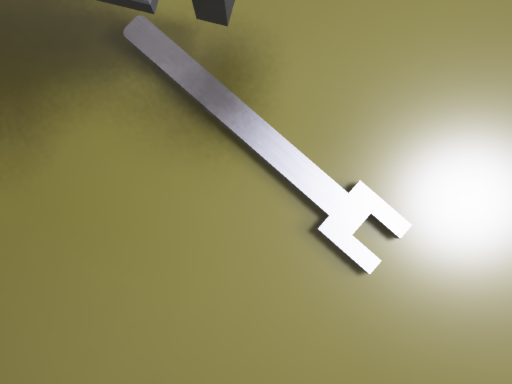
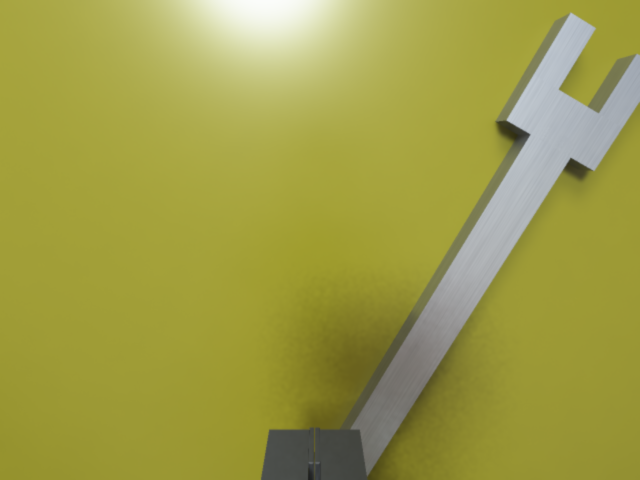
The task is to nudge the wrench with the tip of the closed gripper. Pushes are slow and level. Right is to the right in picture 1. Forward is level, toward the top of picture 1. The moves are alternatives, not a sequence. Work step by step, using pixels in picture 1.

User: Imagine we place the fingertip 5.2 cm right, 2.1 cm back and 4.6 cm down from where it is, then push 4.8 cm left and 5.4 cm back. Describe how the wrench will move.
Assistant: Center of mass: (269, 145)
Path: (313, 72) to (230, 164)
Looking along the push, its line passes 0.9 cm right of the center of mass.
Pushing on the right turns it counterclockwise.
Answer: It slides, and turns counterclockwise by about 25° (seen from above).

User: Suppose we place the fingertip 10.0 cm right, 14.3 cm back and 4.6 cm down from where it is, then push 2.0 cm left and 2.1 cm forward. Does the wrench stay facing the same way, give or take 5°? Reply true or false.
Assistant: Center of mass: (269, 145)
Path: (404, 287) to (367, 248)
The line of the push goes through the center of mass.
That leaves almost no lever to turn it.
Answer: true
